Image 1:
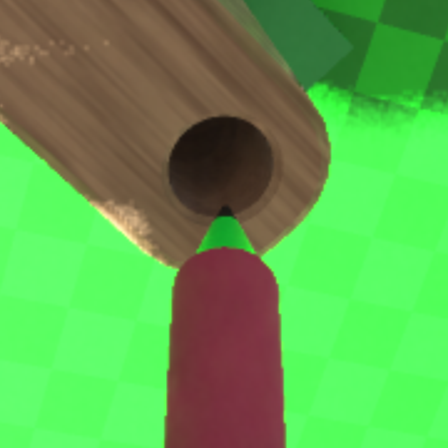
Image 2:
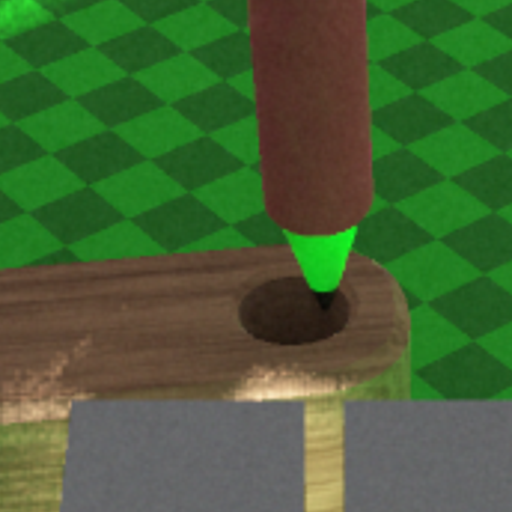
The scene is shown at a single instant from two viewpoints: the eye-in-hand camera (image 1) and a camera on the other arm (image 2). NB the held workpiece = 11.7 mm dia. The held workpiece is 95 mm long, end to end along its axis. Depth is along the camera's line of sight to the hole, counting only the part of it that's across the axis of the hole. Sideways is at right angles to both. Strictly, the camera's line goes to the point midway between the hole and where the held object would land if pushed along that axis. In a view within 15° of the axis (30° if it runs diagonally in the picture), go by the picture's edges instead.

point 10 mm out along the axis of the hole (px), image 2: [291, 232]
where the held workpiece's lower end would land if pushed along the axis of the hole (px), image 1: [223, 204]
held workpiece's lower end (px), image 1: [225, 209]
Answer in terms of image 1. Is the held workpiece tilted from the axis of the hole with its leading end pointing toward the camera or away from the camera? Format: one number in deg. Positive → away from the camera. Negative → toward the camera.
-1.7
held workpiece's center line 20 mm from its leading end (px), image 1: [225, 301]
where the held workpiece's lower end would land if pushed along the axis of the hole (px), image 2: [325, 317]
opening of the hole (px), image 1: [222, 170]
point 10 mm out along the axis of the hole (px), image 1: [238, 202]
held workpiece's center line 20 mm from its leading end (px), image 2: [317, 185]
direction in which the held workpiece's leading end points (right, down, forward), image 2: [0.02, 0.71, 0.70]
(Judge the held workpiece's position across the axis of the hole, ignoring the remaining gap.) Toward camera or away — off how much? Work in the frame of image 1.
4.0 mm away from the camera.
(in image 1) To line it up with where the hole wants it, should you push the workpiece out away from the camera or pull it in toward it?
Pull in
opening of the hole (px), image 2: [293, 304]
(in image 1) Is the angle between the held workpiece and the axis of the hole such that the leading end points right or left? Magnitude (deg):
12.3° right
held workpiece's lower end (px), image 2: [325, 306]
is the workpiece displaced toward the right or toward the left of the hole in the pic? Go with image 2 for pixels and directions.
toward the right
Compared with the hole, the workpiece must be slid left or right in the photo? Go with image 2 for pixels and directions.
Left
